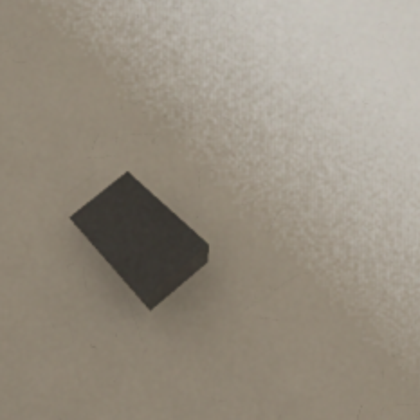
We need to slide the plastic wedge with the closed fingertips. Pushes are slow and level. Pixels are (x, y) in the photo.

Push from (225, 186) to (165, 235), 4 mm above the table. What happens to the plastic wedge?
It slides along with almost no turn.

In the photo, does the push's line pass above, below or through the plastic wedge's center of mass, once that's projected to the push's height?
Through it

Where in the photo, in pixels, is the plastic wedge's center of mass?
(147, 246)

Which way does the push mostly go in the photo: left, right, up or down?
left
